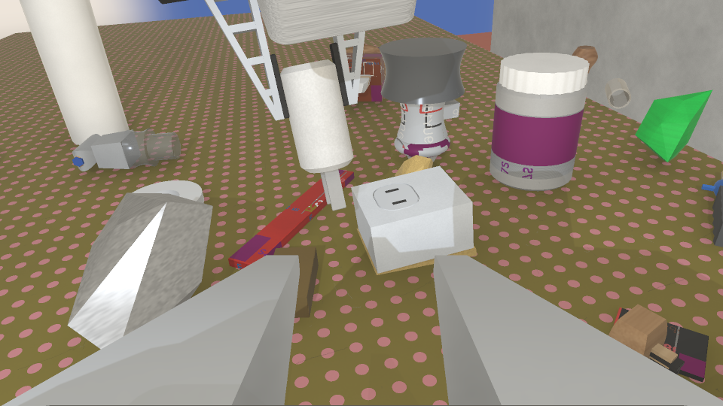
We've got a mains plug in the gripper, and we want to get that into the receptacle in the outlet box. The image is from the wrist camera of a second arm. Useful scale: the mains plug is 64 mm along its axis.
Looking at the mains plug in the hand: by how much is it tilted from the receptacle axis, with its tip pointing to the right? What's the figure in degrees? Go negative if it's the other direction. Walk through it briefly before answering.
Tip at (336, 205)
50 mm back along its center line: (312, 97)
If it were straight, that would be at (315, 102)
The difference has a component of 4.3 px to the left
At about 2.38 px/mm, that's 4.3 / 2.38 = 1.8 mm
Its rear end leans asin(1.8 / 50) = 2° that way, so its tip points to the right
Answer: +2

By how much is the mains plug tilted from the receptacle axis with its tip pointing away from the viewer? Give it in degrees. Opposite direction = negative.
-14

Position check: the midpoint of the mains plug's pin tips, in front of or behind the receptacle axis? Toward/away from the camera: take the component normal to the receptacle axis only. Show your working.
Tip at (336, 205), receptacle at (395, 196)
Gap along the axis ≈ 10.6 mm
Pushed straight in, it lands at (340, 224)
Its miss has a component of 19.6 px toward the viewer
Scale that way ≈ 1.06 px/mm
Offset = 19.6 / 1.06 = 18.5 mm
Answer: In front

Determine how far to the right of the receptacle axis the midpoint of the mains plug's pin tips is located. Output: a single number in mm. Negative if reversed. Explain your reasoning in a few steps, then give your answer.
Tip at (336, 205), receptacle at (395, 196)
Gap along the axis ≈ 10.6 mm
Pushed straight in, it lands at (340, 224)
Its miss has a component of 59.1 px to the left
Scale that way ≈ 2.04 px/mm
Offset = 59.1 / 2.04 = 29.0 mm
Answer: -29.0
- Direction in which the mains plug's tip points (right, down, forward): [0.19, 0.94, 0.28]
